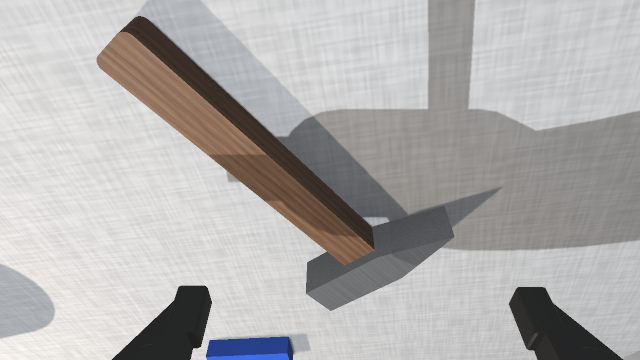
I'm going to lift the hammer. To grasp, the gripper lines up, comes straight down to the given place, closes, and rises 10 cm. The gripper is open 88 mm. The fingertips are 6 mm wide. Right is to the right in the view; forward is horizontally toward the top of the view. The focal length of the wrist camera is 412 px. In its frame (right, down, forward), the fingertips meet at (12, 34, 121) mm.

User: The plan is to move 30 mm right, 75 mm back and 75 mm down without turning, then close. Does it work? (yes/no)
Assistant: yes

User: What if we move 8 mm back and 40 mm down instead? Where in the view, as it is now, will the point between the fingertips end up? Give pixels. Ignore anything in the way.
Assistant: (352, 218)

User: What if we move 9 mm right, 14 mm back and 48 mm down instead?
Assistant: (373, 216)
